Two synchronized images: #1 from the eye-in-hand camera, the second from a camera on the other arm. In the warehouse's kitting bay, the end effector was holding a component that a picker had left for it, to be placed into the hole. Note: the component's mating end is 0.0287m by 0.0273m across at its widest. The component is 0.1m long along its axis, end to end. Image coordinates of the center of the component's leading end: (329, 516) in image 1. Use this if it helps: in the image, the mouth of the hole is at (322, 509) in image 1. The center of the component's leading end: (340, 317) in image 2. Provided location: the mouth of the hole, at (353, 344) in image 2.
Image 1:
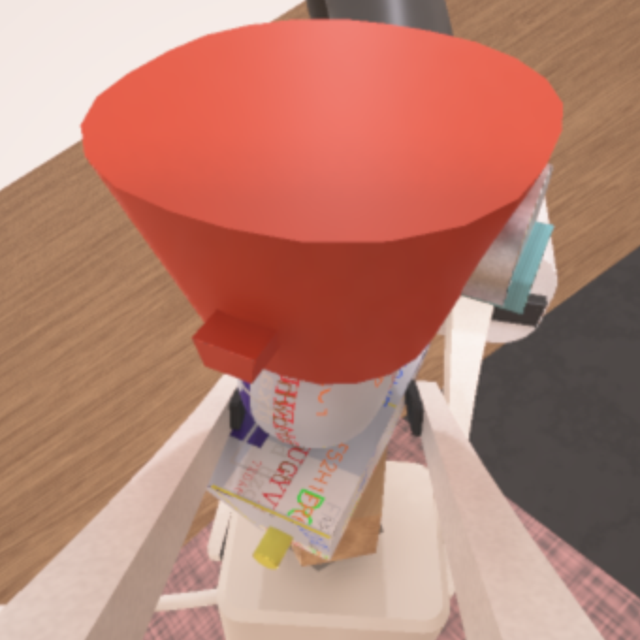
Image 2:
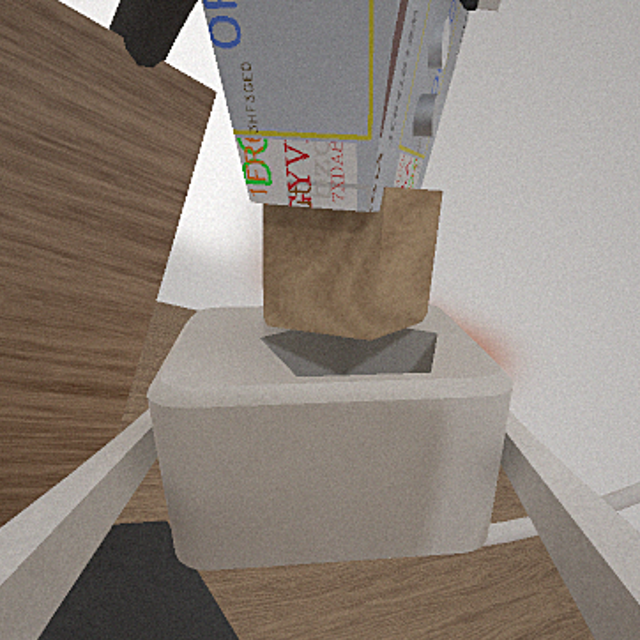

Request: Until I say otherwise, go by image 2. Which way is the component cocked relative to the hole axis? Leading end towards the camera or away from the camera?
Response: Towards
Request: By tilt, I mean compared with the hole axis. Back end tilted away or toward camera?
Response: away
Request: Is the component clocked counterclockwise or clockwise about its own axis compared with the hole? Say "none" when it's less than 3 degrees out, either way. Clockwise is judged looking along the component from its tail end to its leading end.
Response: Clockwise
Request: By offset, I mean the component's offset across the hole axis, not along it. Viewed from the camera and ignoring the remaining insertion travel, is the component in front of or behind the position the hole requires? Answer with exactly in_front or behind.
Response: behind
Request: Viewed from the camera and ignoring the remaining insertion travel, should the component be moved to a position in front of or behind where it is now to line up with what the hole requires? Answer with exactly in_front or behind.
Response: in_front
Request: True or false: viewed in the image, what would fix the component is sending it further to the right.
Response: True
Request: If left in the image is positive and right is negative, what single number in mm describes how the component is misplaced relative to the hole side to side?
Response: +2.4 mm
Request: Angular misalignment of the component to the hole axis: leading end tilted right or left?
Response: Left
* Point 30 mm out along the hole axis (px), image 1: (328, 439)
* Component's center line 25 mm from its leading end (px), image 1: (329, 462)
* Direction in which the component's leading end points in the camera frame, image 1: [-0.01, 0.64, 0.77]
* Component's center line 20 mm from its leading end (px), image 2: (347, 191)
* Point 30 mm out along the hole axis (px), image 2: (356, 145)
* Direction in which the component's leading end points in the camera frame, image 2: [-0.06, 0.91, 0.42]
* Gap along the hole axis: 3.6 mm
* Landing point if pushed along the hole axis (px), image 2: (339, 337)
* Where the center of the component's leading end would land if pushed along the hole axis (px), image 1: (328, 523)
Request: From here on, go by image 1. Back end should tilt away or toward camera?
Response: away
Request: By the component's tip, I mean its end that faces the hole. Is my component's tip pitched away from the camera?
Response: Yes.
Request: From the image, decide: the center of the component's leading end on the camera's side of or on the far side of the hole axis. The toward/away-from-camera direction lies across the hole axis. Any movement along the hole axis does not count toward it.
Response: Camera's side
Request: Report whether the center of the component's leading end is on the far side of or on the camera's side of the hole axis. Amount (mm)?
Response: 3.9 mm to the camera's side
